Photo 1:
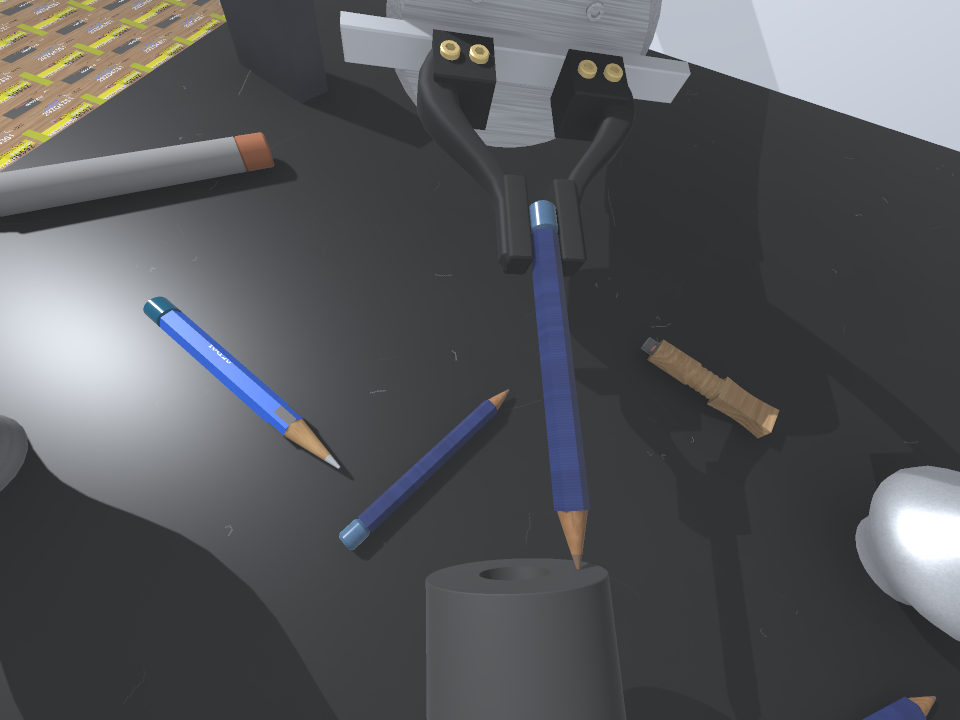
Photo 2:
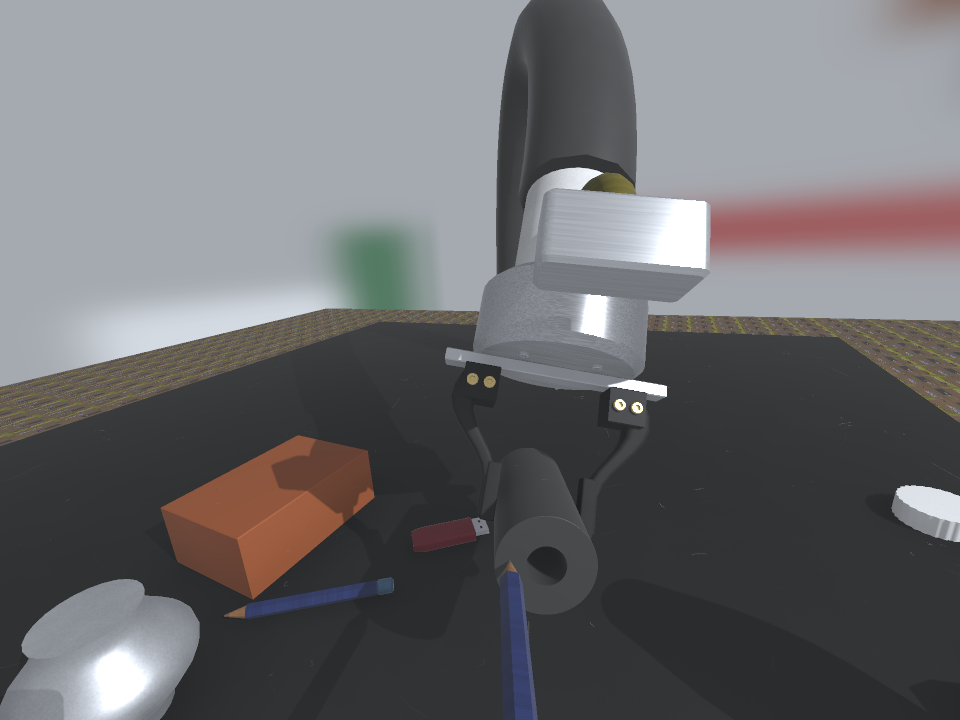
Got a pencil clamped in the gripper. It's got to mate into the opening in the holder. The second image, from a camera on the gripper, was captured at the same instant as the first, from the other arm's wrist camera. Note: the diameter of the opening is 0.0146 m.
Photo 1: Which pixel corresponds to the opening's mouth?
x=514, y=572
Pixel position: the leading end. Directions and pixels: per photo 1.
x=578, y=568
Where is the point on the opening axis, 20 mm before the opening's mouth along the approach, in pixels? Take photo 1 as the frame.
x=508, y=472
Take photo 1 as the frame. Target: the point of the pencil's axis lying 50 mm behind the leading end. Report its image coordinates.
x=554, y=340
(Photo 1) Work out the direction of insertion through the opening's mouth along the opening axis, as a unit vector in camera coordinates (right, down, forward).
[0.05, 0.96, -0.29]
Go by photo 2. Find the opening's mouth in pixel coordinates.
x=546, y=566
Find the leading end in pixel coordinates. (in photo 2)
x=509, y=561
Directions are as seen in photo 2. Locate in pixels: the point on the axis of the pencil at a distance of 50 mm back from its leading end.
x=517, y=679
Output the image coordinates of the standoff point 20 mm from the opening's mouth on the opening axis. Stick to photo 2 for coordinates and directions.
x=554, y=603
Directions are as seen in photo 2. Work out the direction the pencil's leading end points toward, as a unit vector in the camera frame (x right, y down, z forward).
[0.03, -0.08, 1.00]
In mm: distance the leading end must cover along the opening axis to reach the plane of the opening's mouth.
0.2 mm
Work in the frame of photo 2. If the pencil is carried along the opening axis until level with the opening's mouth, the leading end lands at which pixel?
x=509, y=561
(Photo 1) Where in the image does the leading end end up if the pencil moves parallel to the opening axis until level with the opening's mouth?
x=578, y=569
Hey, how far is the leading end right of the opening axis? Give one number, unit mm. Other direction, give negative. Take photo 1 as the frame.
13.1
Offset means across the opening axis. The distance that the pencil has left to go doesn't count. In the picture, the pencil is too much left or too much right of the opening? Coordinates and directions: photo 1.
Too much right
